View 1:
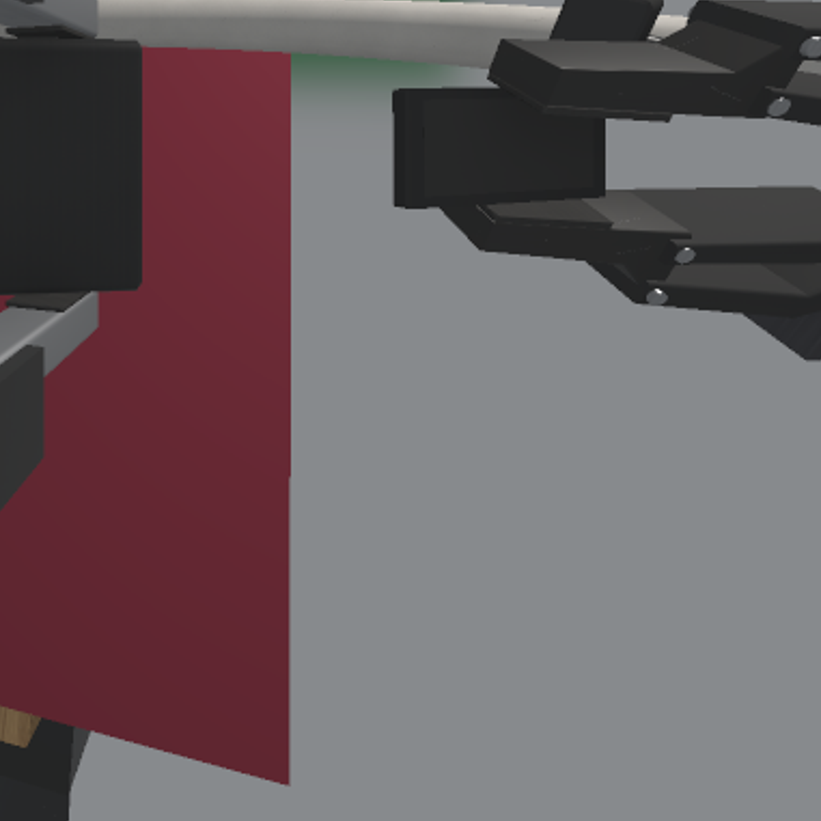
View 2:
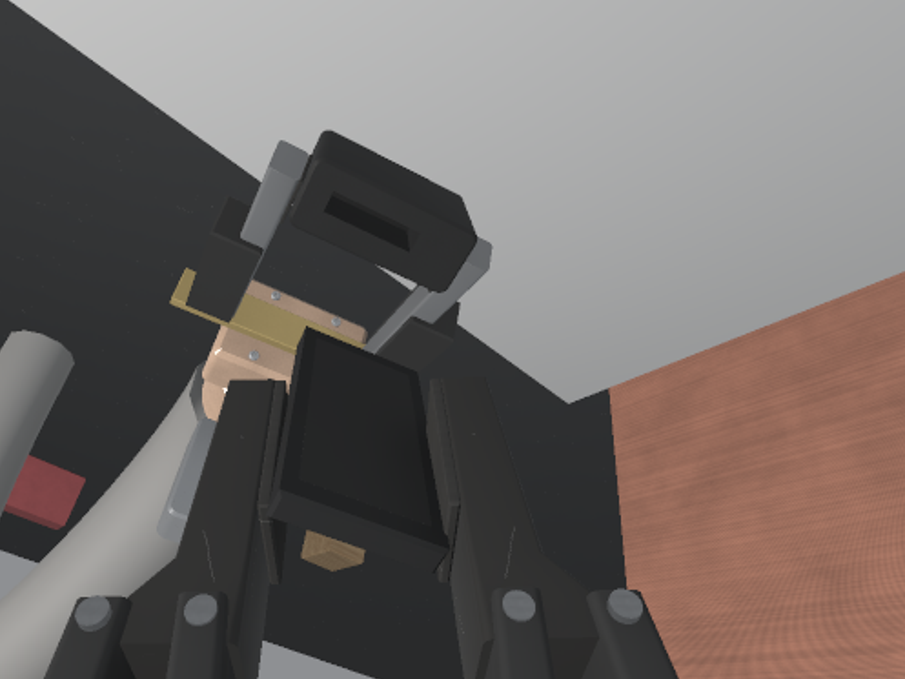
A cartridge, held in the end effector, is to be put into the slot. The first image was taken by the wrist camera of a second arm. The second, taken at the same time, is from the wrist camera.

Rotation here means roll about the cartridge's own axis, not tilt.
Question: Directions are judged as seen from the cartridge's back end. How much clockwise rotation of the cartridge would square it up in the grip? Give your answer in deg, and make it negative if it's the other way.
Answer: -25.3

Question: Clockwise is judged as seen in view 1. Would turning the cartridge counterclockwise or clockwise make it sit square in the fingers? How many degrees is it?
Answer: 25.3 degrees clockwise

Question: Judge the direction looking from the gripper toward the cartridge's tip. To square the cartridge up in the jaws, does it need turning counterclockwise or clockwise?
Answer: counterclockwise
